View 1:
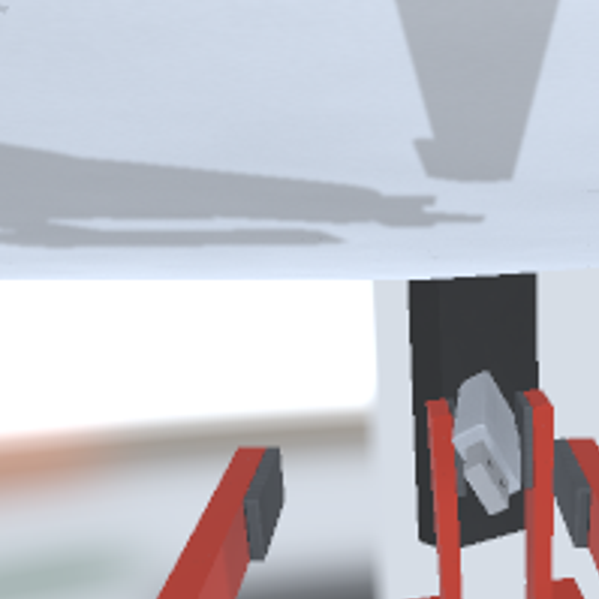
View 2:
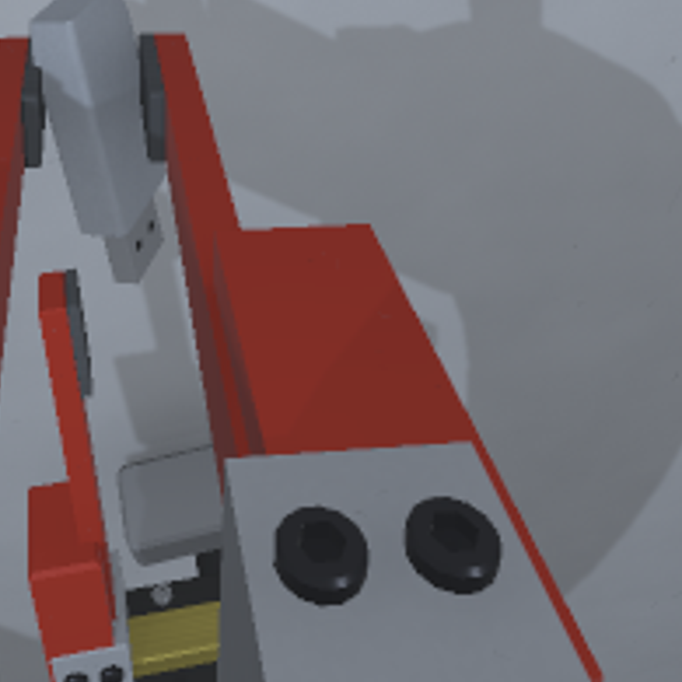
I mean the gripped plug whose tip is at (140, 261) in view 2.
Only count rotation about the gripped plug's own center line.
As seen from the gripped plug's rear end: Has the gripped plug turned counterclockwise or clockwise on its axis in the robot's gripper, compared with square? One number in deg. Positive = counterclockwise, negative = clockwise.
-27
